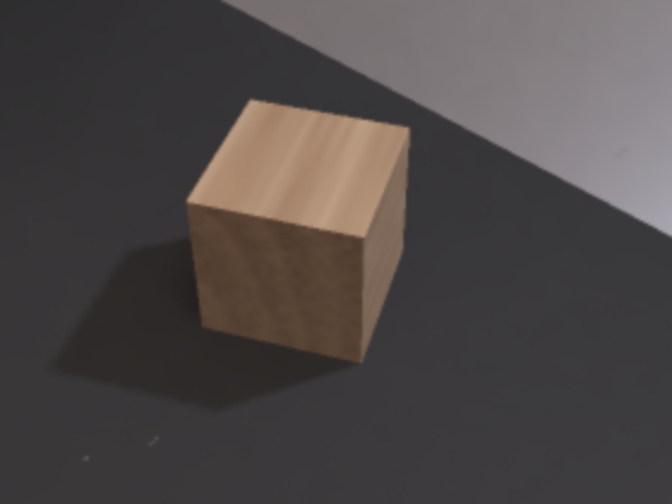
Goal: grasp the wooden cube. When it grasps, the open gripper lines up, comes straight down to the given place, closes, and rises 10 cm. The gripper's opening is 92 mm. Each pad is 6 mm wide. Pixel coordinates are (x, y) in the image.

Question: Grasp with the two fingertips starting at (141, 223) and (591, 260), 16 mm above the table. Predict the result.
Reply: It's held firmly, and lifts cleanly.
